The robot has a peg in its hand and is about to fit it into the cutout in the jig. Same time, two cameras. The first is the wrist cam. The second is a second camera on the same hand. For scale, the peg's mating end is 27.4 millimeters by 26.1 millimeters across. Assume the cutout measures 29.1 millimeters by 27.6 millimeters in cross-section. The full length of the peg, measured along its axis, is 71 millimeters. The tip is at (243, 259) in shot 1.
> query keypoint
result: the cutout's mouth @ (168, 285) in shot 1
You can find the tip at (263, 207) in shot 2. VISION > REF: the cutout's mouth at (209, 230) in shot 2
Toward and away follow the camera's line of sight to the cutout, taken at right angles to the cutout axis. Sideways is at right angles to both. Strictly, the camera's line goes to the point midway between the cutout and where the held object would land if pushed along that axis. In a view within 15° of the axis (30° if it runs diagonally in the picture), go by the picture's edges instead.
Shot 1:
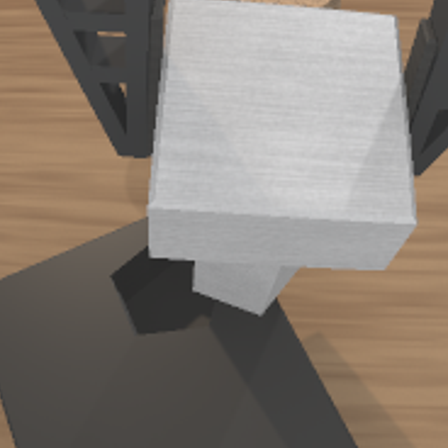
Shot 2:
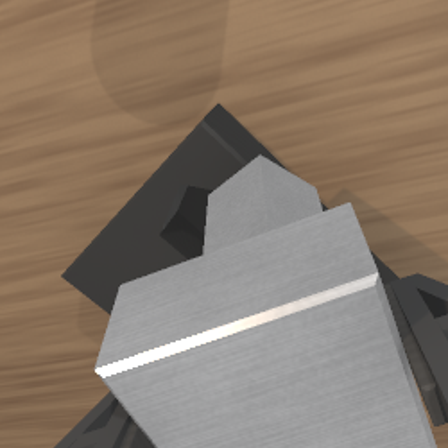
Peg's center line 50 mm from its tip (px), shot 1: (270, 160)
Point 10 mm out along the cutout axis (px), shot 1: (160, 266)
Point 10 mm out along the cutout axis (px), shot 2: (200, 247)
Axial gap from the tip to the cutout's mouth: 5 mm
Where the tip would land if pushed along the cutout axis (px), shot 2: (266, 199)
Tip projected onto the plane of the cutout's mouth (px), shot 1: (245, 268)
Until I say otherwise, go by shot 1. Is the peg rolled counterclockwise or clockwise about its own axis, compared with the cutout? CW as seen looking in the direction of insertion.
Clockwise
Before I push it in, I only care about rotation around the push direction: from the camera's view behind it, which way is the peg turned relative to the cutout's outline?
Clockwise
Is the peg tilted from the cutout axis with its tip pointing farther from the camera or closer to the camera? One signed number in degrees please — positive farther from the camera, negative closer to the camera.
9.8
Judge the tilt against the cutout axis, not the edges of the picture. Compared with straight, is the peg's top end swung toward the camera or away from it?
The top end is swung toward the camera.
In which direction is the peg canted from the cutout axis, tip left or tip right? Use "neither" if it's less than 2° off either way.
Left
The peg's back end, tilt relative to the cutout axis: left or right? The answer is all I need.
Right
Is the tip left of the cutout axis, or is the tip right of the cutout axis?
Right
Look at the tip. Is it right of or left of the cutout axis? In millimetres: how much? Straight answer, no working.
Right, 19 mm
